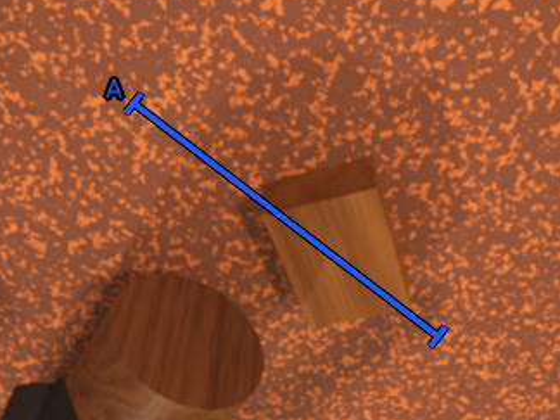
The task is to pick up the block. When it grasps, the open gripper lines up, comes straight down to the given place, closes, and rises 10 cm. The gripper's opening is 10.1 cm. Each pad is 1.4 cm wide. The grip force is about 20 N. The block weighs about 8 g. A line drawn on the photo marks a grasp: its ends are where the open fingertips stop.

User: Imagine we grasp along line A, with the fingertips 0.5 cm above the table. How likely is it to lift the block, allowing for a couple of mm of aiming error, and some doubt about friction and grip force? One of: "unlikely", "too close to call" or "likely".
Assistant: likely
